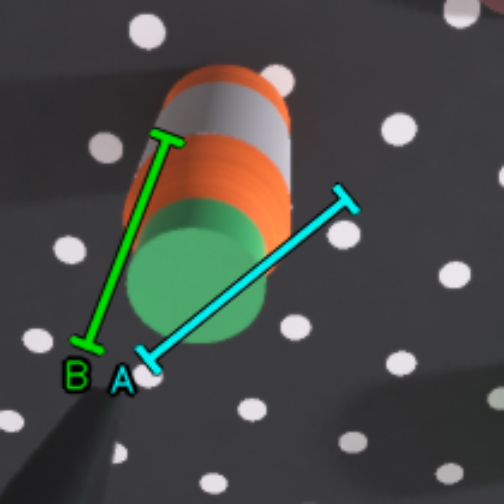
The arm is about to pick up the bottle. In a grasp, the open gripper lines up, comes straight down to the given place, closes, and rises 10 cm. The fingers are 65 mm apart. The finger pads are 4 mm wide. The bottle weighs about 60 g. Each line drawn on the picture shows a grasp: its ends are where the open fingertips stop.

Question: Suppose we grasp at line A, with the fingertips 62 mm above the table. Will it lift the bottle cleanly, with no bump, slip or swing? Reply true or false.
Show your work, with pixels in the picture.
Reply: Open fingertips: [148, 359] and [346, 199]
Way in: clear.
The fingers overlap it by 20 mm from their tips.
They meet a corner or a slope.
That's too steep for friction to hold.
Answer: false
